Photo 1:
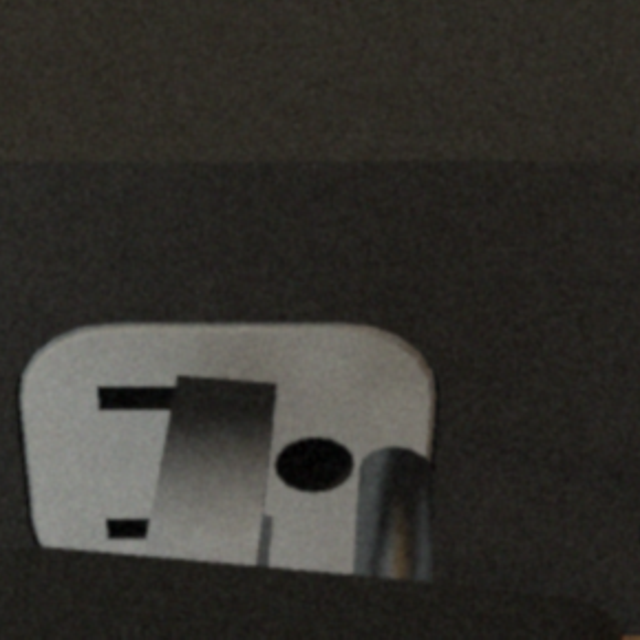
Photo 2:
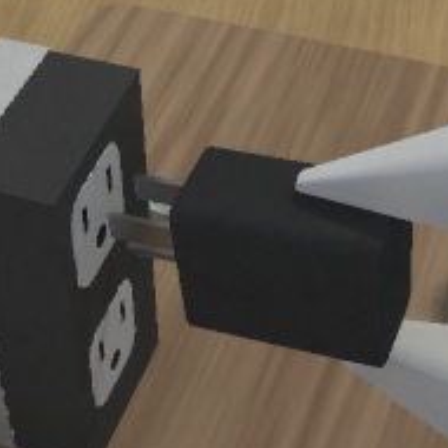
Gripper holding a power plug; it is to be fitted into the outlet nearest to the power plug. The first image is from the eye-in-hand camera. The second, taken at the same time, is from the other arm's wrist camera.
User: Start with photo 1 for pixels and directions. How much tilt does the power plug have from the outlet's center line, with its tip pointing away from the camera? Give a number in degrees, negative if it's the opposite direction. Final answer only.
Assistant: -2
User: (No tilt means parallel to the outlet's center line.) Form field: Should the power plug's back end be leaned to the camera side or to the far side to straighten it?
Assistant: The back end should be leaned 2° to the camera side.
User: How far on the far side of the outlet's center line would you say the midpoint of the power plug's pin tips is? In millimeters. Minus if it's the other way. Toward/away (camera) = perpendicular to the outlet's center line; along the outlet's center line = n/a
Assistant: -4.7
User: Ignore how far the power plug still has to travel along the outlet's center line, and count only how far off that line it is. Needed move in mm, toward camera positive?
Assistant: -4.7 mm
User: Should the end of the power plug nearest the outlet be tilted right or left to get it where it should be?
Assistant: left
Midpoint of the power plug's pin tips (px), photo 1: (305, 458)
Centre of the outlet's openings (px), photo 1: (228, 465)
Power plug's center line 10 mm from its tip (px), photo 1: (293, 587)
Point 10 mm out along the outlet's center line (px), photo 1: (227, 585)
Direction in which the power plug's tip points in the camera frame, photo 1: [0.10, -0.57, 0.81]
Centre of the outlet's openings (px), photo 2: (99, 216)
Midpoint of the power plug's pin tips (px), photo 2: (126, 222)
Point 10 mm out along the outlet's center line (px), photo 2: (143, 227)
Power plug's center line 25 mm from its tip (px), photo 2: (233, 244)
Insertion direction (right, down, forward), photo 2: [-0.93, -0.21, 0.31]
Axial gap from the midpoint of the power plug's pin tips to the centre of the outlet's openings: 3.8 mm
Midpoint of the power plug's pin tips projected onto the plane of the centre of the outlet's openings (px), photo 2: (110, 218)
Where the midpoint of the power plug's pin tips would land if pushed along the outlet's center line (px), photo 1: (303, 414)
